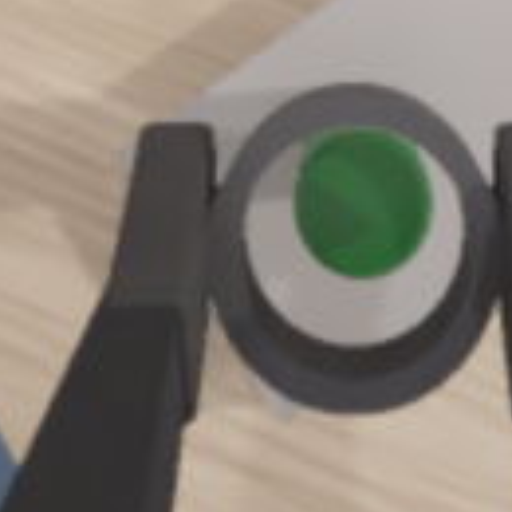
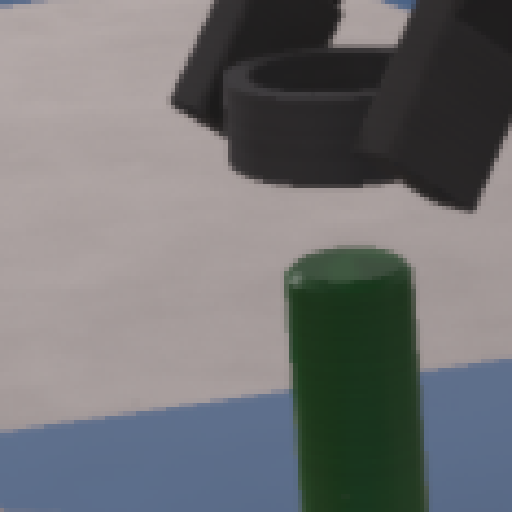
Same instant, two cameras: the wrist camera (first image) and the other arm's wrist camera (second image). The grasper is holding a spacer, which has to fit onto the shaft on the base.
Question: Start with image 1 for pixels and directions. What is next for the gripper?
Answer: It's lined up and straight, so push it straight on.
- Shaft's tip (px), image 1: [363, 205]
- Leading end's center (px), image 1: [354, 225]
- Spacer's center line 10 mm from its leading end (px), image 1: [354, 248]
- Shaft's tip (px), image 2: [347, 263]
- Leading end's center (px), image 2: [343, 157]
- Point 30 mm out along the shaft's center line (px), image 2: [331, 23]
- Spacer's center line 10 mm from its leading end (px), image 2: [337, 76]
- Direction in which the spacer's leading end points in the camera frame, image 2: [0.07, 1.00, 0.07]
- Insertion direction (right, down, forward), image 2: [0.07, 1.00, 0.06]
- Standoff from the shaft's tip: 13.7 mm
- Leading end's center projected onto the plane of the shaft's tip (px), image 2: [350, 266]
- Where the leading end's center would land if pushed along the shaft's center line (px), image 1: [353, 200]

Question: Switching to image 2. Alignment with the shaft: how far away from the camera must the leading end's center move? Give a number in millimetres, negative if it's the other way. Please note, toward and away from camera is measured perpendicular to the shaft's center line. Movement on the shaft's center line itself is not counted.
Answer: 1.2
